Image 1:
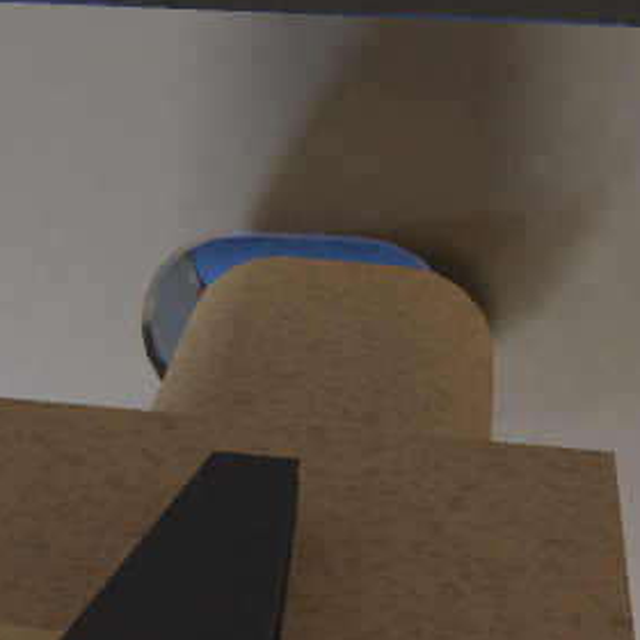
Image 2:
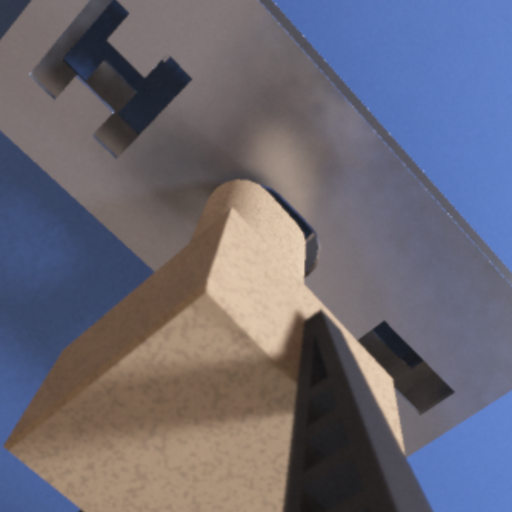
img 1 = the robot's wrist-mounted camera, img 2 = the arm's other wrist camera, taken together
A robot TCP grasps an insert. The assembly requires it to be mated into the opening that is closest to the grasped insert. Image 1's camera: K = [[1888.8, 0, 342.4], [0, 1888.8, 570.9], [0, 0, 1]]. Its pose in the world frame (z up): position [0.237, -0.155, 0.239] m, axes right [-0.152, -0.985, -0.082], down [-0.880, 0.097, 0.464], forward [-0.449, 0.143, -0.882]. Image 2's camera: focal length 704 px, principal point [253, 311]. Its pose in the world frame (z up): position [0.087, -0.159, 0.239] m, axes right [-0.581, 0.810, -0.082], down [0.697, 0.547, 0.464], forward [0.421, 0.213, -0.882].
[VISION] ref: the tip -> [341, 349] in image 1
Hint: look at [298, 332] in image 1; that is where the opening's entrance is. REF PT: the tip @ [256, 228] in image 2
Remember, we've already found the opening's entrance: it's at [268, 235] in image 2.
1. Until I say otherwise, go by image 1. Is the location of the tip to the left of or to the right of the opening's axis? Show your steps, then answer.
Tip at [341, 349], opening at [298, 332]
Gap along the axis ≈ 4.4 mm
Pushed straight in, it lands at [344, 335]
Its miss has a component of 45.1 px to the right
Scale that way ≈ 8.44 px/mm
Offset = 45.1 / 8.44 = 5.3 mm
Final answer: right
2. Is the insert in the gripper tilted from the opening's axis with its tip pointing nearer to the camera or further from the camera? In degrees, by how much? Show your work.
If it were straight, the insert would be seen about 22° from end-on
It's seen about 21° from end-on
Its rear end leans 22 - 21 = 1° nearer to the camera, so its tip points further from the camera
Final answer: further, 1 degree
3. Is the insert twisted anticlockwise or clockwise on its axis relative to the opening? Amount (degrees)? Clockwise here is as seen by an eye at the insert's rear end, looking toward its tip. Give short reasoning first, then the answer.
Across its tip, its midline runs from [202, 336] to [481, 361]
Matched to the opening, that would run from [202, 341] to [482, 356]
So it's rolled about 2° clockwise
Final answer: clockwise, 2 degrees
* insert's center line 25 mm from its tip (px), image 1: [322, 434]
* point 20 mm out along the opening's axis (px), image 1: [280, 397]
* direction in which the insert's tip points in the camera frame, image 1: [0.08, -0.46, 0.88]
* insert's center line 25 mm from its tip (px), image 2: [248, 260]
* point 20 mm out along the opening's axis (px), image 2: [264, 260]
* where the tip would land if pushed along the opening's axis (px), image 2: [257, 223]
